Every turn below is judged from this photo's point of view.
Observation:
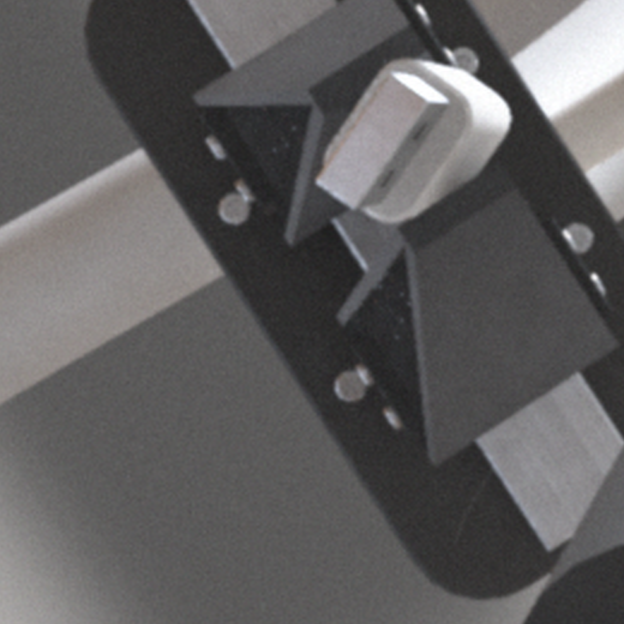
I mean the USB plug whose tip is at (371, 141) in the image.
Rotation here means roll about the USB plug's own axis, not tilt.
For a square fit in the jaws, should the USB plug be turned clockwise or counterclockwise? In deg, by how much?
21° clockwise
